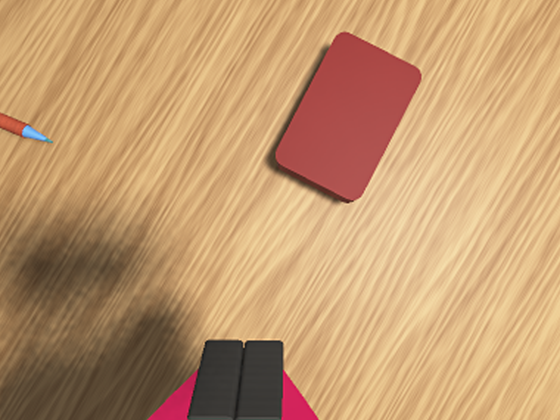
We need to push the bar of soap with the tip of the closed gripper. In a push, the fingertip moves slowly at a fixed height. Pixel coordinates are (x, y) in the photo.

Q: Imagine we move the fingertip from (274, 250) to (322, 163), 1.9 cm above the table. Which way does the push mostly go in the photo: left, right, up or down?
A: up

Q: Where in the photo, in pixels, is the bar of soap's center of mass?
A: (346, 120)

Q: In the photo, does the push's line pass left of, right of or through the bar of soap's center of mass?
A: Through it

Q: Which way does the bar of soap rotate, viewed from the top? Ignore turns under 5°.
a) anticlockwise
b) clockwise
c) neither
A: c
